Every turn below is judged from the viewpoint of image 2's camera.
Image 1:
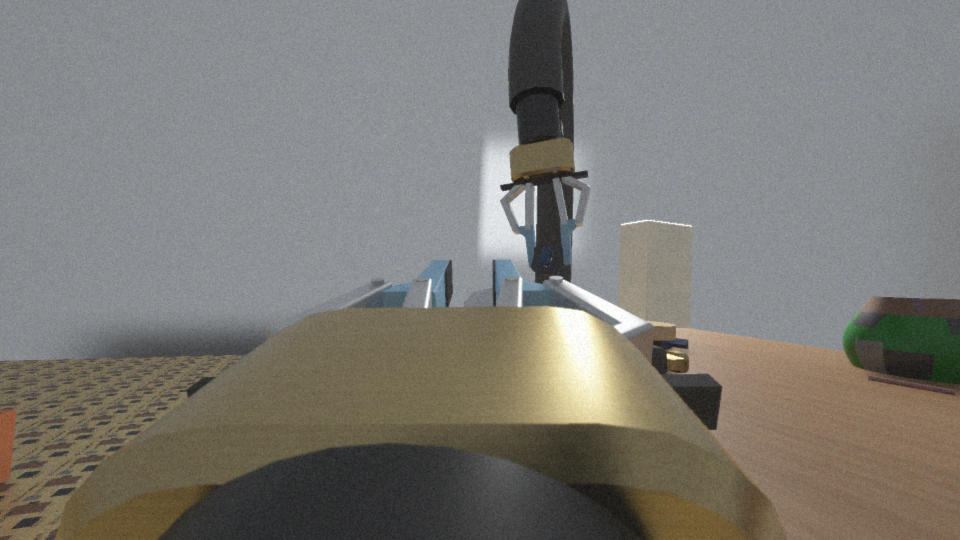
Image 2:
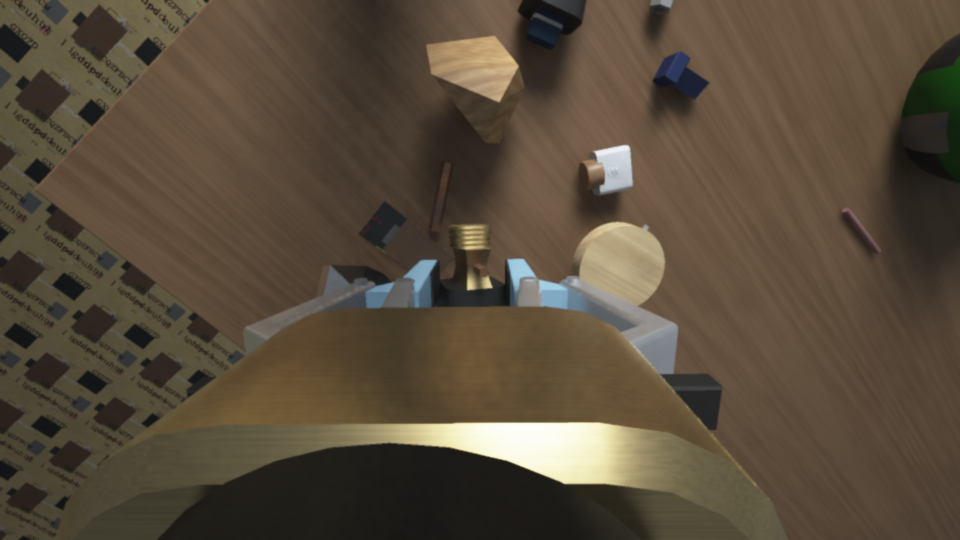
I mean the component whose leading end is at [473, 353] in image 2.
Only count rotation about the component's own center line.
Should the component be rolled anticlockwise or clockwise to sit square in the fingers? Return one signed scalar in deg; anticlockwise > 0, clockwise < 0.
-17
